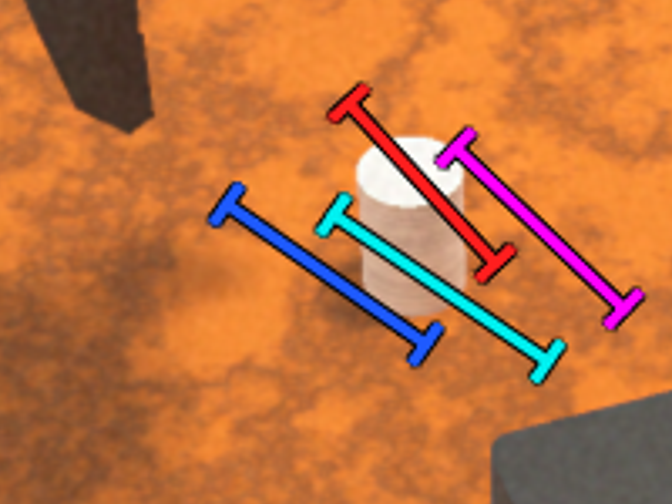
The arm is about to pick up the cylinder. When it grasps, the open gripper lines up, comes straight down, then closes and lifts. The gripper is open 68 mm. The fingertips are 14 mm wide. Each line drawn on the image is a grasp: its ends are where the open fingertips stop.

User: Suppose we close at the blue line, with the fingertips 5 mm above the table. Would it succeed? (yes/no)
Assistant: no
